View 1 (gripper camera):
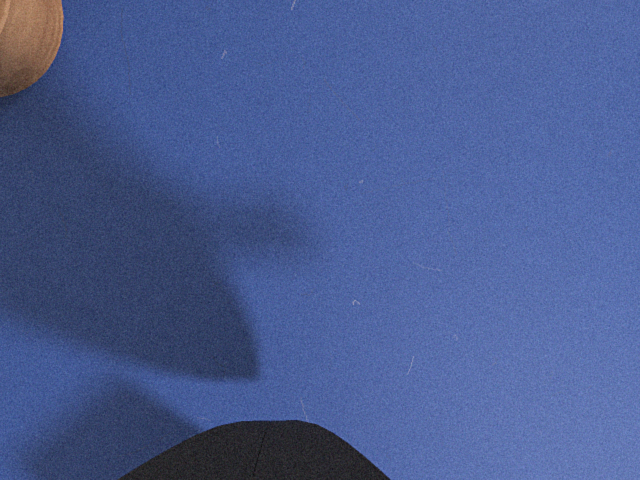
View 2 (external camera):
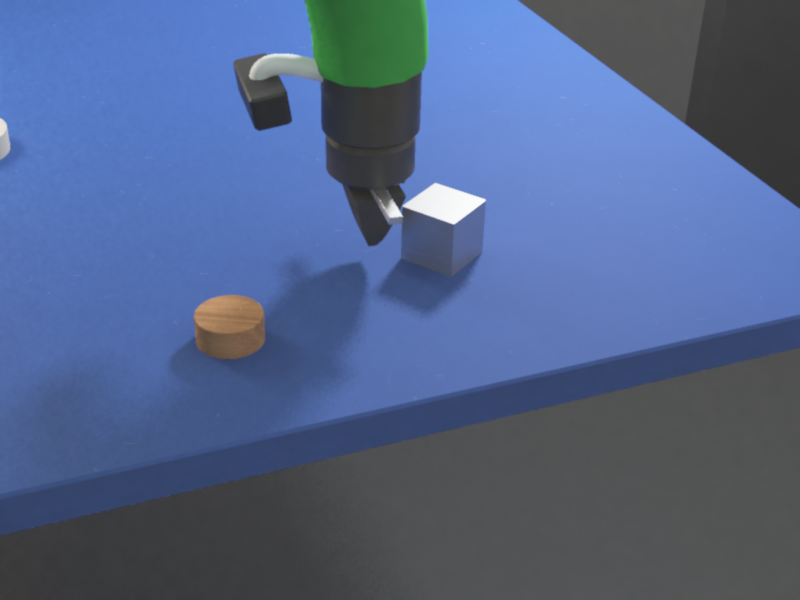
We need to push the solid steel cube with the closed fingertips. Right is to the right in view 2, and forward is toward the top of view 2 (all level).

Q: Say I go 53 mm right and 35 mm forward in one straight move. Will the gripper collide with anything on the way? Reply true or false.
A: true
